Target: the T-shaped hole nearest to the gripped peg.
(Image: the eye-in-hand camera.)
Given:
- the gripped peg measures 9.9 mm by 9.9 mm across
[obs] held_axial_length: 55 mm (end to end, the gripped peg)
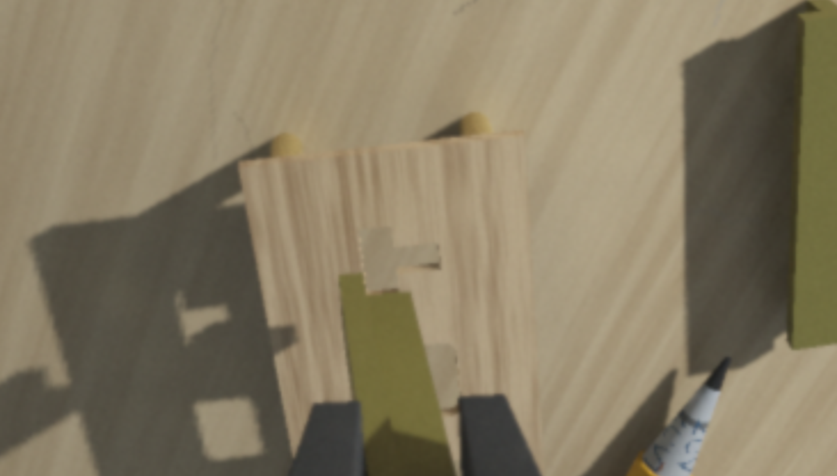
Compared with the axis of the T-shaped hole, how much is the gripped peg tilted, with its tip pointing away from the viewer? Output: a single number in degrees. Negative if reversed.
1
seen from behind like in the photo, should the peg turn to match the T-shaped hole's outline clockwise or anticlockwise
anticlockwise
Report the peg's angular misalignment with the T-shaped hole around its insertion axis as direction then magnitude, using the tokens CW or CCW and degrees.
CW 4
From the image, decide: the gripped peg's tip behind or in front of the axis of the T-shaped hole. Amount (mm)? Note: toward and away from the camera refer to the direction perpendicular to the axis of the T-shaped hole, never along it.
1.5 mm behind
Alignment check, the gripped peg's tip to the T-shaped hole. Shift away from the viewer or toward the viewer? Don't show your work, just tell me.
Toward
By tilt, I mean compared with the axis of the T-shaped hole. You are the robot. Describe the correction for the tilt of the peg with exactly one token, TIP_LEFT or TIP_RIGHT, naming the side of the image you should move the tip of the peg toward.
TIP_RIGHT
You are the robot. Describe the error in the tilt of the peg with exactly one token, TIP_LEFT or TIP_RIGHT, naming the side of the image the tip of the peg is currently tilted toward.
TIP_LEFT
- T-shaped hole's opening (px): (401, 260)
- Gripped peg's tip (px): (375, 303)
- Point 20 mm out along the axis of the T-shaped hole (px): (409, 326)
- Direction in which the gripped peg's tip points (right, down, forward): [-0.15, -0.53, 0.84]
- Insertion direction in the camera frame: [-0.10, -0.55, 0.83]
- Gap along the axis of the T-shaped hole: 9.7 mm
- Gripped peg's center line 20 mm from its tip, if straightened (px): (382, 377)
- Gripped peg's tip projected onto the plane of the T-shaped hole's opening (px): (373, 272)
